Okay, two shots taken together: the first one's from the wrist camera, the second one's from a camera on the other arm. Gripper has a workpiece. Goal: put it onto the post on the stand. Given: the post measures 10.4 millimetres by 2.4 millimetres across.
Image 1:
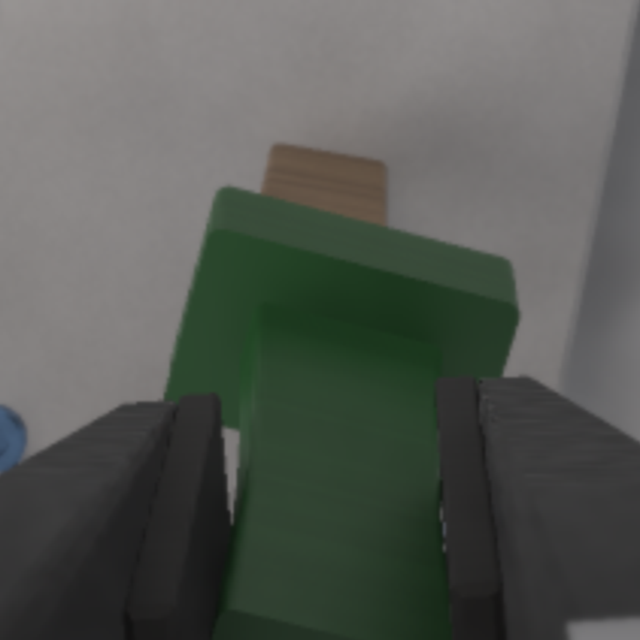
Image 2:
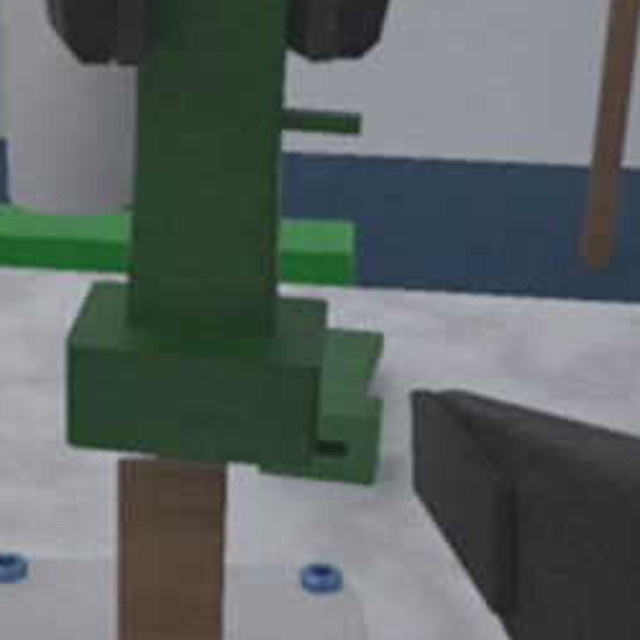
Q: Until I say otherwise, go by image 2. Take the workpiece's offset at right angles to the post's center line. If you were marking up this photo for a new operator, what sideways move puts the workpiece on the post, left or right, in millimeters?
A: Left, 2.2 mm
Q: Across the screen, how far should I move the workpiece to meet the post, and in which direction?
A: 2.2 mm to the left
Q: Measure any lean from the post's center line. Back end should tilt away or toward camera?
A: away
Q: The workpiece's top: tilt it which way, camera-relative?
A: Away from the camera.
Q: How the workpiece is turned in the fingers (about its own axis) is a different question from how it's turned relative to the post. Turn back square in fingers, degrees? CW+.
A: -19°
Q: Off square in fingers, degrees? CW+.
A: +19°
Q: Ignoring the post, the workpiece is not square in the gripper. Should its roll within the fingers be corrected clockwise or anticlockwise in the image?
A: Anticlockwise
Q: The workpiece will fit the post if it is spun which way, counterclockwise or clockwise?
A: counterclockwise
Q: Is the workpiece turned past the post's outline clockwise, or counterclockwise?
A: clockwise
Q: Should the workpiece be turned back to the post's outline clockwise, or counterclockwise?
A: counterclockwise
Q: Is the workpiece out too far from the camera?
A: No
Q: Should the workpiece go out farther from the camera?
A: Yes
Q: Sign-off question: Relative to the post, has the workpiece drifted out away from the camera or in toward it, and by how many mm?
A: In toward the camera, 1.4 mm
